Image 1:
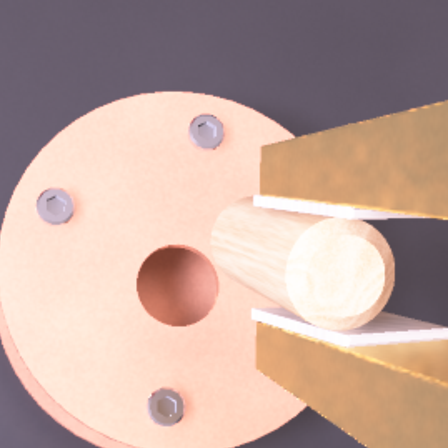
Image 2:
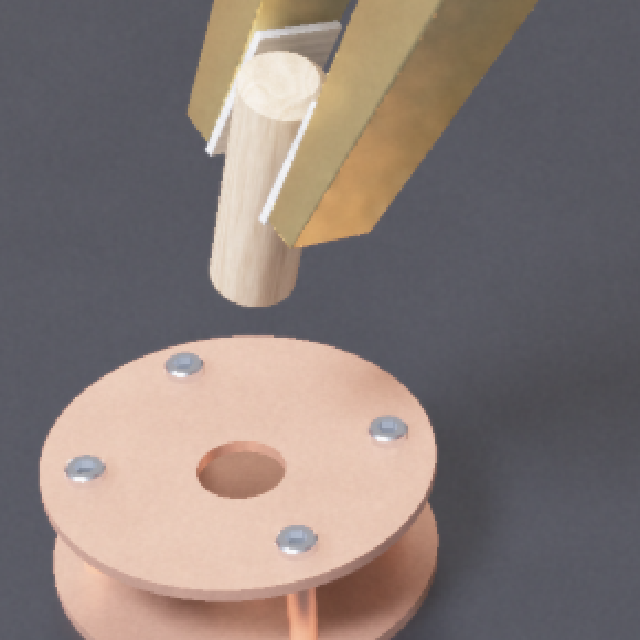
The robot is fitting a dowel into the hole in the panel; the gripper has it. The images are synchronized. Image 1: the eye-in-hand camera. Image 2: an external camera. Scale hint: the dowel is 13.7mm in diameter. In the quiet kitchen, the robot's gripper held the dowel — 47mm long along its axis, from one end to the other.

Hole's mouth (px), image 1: (178, 285)
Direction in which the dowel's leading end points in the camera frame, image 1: [-0.25, -0.09, 0.96]
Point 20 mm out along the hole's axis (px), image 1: (199, 263)
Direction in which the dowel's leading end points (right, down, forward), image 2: [-0.19, 0.56, 0.81]
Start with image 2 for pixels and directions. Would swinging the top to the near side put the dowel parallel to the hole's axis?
No
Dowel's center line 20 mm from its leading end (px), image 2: (265, 198)
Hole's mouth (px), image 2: (241, 469)
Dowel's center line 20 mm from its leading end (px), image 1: (286, 252)
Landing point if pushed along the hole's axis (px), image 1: (206, 283)
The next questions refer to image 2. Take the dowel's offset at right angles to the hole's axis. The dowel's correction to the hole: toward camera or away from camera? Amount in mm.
Toward camera, 2.8 mm.
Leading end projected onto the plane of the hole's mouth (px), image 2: (266, 456)
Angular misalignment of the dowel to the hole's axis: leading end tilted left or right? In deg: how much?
8.9° left
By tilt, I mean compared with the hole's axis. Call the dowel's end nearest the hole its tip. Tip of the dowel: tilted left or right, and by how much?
Left by 8.9°
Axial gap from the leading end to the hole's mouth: 36.4 mm
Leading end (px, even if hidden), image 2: (251, 281)
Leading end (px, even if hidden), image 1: (251, 239)
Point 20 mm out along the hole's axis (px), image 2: (232, 375)
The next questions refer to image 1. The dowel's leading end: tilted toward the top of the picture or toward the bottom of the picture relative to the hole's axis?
Up
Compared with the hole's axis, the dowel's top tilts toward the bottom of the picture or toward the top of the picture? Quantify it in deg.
17.7° down
